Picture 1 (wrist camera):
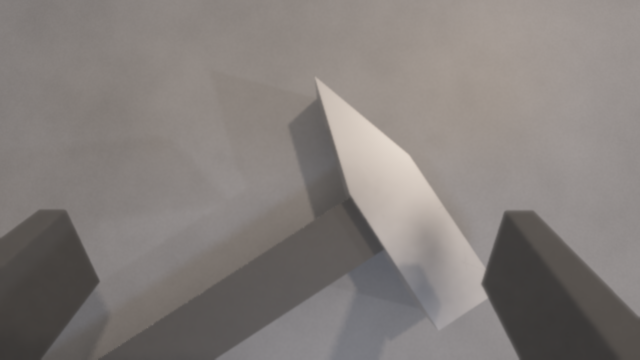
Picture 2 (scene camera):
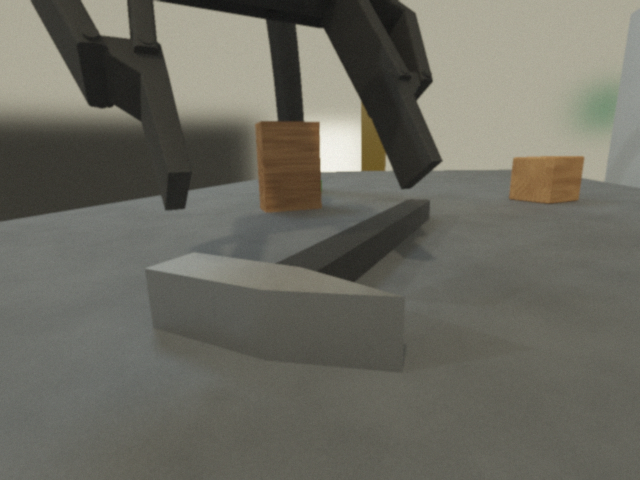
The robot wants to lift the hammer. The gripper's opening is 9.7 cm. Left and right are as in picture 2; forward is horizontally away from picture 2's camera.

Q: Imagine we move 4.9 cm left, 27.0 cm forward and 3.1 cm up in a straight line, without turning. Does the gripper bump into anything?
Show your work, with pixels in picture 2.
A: Path of the gripper's tip: (321, 182) to (274, 135)
Height above the table: 4.9 cm to 8.1 cm
After 21.7 cm, a finger hits the tall wooden block at (316, 121).
Answer: Yes
